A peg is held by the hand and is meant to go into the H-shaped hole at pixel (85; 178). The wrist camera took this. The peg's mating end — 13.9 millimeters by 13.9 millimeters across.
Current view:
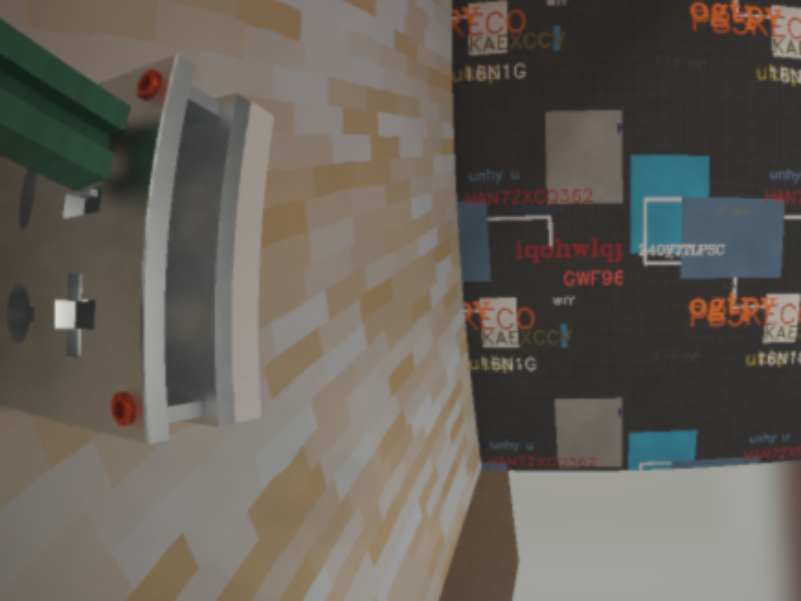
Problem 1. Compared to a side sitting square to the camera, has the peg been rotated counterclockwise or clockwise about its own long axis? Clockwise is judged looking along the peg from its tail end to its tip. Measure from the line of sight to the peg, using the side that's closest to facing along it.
counterclockwise

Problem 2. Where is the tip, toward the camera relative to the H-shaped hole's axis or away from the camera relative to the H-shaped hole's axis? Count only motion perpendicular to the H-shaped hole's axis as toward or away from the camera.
toward

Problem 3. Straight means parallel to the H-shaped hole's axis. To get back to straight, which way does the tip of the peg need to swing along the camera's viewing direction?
Away from the camera

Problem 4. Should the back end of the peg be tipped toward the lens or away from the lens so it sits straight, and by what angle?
Toward the lens, 11°

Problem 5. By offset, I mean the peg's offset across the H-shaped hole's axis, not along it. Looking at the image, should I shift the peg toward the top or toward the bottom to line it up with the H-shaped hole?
Shift it toward the bottom of the image.

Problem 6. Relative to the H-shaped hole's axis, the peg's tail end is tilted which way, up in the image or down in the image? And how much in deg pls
up, 7 degrees

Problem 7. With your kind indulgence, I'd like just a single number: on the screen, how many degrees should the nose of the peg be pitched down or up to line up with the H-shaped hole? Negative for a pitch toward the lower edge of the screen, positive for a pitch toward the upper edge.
+7°
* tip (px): (102, 150)
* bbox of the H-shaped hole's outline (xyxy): [63, 138, 109, 218]
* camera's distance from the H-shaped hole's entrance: 11.8 cm
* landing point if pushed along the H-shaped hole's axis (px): (115, 155)
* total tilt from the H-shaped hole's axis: 13 degrees
